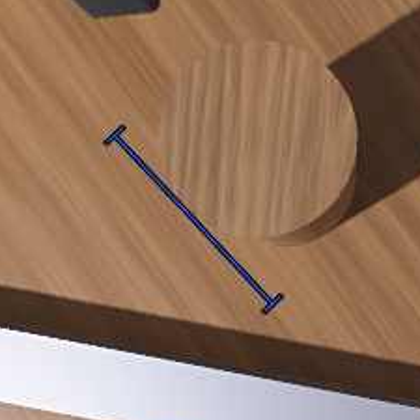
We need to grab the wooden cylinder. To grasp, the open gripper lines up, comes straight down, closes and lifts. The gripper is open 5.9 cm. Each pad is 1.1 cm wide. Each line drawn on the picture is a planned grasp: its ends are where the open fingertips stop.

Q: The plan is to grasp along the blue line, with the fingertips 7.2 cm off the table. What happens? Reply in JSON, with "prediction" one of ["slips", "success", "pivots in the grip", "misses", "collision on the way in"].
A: {"prediction": "slips"}
